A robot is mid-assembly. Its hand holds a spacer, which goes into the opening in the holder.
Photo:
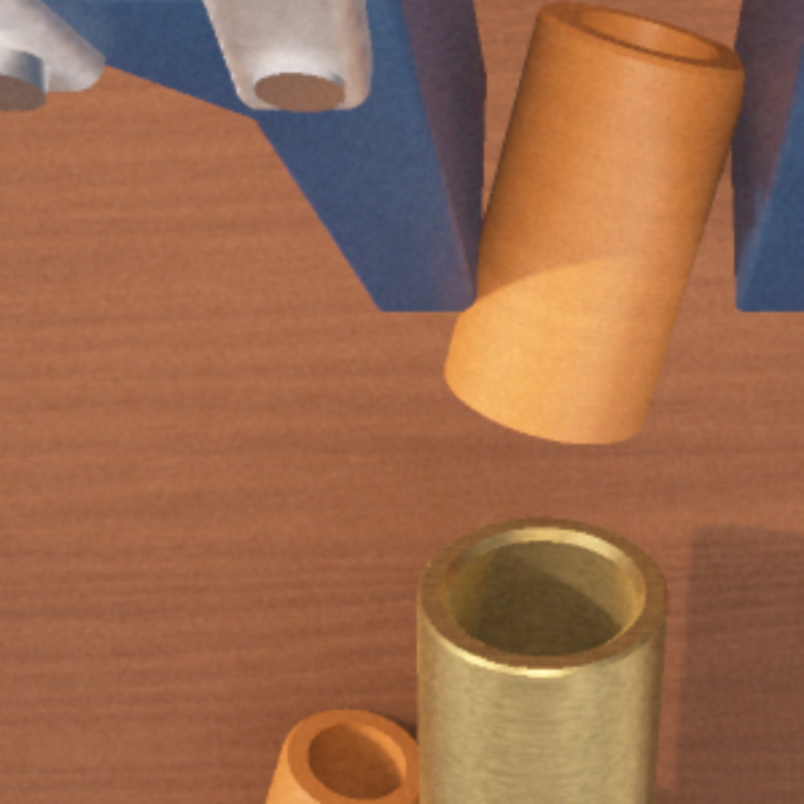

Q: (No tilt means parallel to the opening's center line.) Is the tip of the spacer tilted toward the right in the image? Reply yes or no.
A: no
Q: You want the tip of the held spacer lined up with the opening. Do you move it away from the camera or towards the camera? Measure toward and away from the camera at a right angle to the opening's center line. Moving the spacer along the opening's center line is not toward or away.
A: away
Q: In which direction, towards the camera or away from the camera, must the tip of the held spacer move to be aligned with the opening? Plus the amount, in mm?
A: 7 mm away
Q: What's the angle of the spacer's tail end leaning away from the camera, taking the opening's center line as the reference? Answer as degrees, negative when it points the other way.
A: 5
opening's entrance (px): (543, 588)
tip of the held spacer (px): (545, 392)
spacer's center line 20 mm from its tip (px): (608, 171)
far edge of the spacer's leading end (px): (544, 351)
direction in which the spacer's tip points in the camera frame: [-0.27, 0.91, 0.31]
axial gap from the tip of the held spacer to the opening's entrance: 25 mm
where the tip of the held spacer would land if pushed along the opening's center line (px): (538, 632)
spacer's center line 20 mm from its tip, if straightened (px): (551, 170)
